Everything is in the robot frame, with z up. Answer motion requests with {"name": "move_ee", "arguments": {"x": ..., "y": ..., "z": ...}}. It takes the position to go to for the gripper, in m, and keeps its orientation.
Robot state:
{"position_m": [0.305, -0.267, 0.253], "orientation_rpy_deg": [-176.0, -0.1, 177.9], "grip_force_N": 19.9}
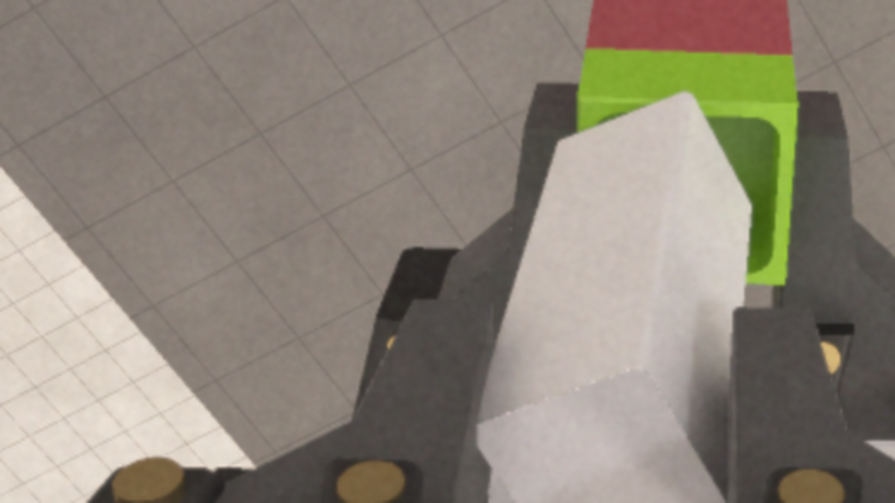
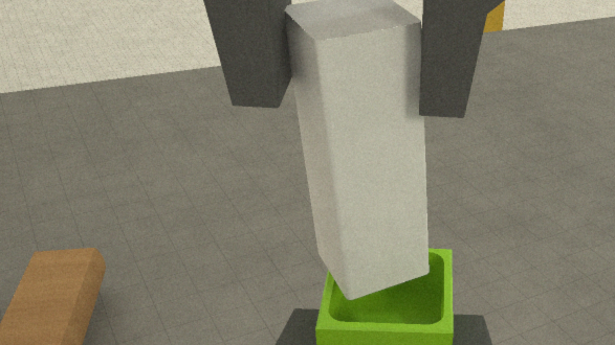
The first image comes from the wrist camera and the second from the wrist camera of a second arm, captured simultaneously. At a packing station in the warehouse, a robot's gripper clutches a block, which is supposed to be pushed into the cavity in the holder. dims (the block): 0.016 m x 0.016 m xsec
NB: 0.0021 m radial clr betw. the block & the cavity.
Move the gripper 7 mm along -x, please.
{"name": "move_ee", "arguments": {"x": 0.298, "y": -0.267, "z": 0.253}}
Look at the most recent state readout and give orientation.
[-176.0, -0.1, 177.9]
